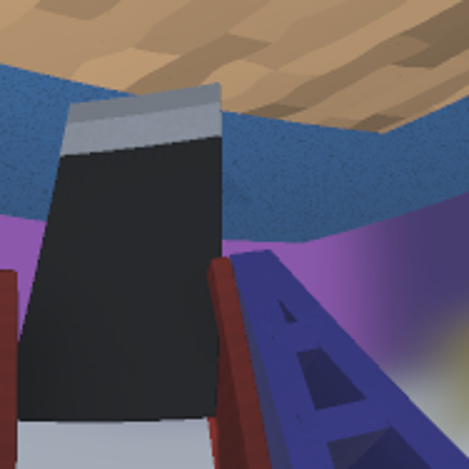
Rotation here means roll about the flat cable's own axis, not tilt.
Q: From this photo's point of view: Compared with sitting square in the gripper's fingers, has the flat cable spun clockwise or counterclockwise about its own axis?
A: counterclockwise
